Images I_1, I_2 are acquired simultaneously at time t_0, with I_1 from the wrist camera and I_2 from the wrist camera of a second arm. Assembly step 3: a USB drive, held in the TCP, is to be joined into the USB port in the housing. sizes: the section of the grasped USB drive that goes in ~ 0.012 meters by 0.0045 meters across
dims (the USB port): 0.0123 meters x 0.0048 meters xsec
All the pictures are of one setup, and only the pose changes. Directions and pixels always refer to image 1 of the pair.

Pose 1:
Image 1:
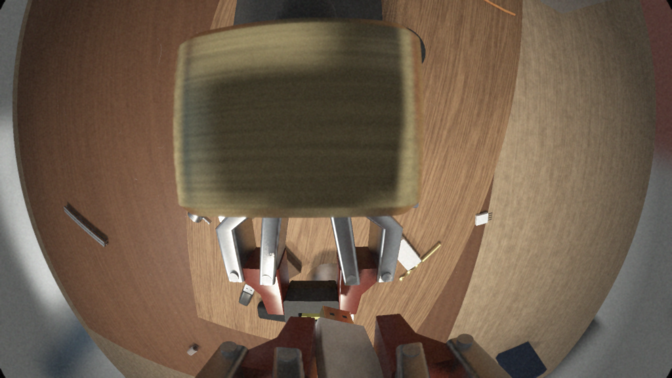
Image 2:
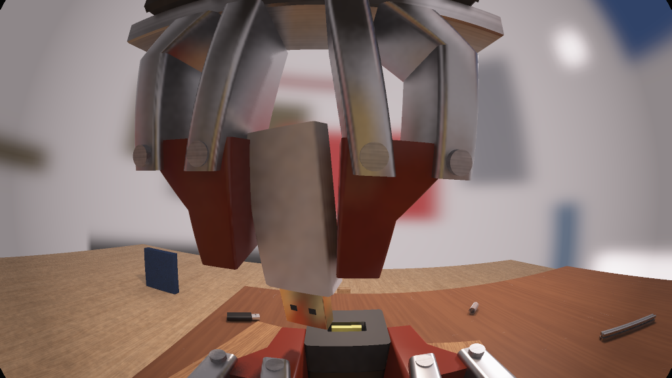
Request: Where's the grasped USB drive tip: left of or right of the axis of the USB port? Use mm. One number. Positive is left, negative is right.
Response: -10.1

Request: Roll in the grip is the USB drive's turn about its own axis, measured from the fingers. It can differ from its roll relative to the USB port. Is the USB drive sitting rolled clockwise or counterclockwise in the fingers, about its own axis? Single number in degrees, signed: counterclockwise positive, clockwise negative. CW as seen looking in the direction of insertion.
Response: -20

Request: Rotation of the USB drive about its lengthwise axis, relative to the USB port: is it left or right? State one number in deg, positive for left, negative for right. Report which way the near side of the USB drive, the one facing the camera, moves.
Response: -20

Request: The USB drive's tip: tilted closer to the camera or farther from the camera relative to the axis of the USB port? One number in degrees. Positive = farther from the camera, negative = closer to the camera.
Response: 0

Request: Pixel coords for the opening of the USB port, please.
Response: (311, 317)

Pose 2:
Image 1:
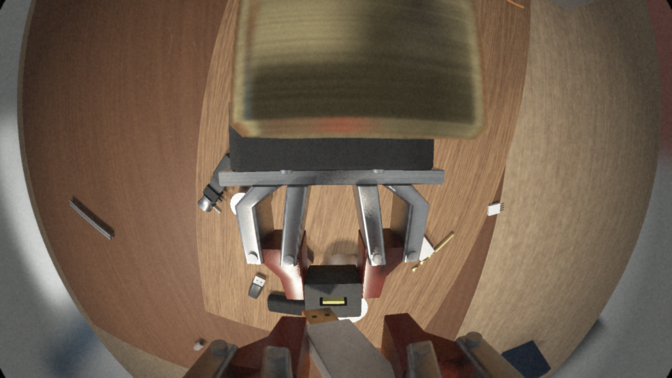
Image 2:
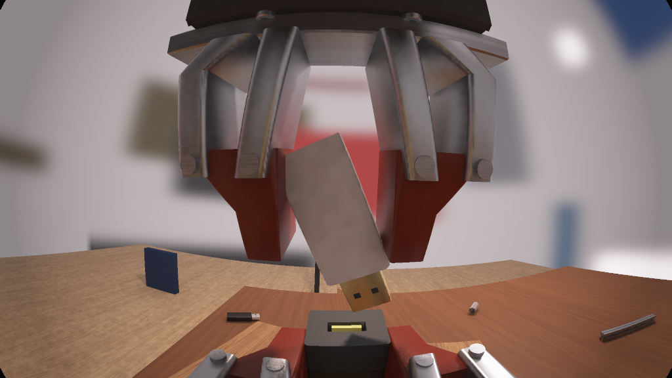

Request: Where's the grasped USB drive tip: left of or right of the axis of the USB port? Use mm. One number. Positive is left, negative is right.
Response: 7.4

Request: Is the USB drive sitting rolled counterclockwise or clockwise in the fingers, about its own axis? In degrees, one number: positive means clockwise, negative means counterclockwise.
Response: 6

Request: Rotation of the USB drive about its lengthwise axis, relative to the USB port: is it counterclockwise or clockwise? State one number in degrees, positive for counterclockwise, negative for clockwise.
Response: -5

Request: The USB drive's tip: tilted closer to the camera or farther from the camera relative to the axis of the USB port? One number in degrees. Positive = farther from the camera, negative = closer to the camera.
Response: 0

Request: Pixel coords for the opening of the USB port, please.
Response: (333, 301)
